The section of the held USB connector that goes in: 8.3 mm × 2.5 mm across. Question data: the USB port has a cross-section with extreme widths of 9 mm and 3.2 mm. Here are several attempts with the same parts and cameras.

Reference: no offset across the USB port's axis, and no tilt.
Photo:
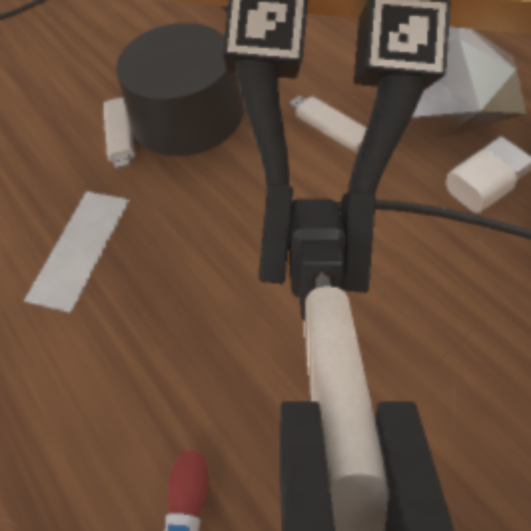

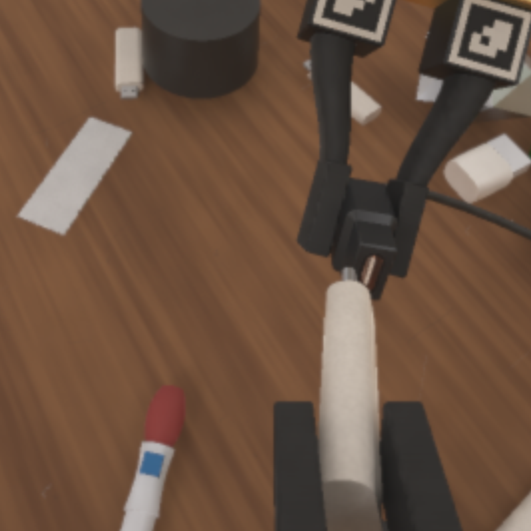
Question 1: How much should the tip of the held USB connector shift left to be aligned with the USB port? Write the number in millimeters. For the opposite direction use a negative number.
-4.0
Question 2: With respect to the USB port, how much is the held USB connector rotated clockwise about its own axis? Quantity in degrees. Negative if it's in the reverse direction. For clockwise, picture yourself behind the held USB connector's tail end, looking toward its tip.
-22
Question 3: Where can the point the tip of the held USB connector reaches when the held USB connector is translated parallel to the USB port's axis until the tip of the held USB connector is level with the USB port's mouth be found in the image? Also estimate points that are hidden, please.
x=347, y=264

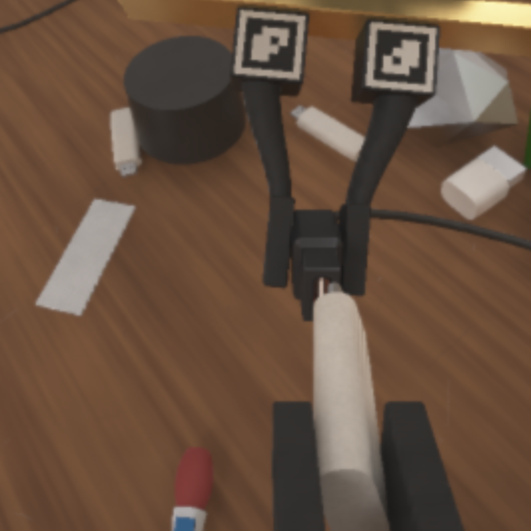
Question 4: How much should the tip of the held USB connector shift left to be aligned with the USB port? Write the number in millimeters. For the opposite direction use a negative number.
3.2
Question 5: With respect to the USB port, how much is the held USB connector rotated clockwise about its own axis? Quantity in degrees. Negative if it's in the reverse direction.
-18
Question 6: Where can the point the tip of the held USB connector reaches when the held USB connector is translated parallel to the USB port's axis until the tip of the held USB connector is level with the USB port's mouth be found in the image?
x=333, y=272
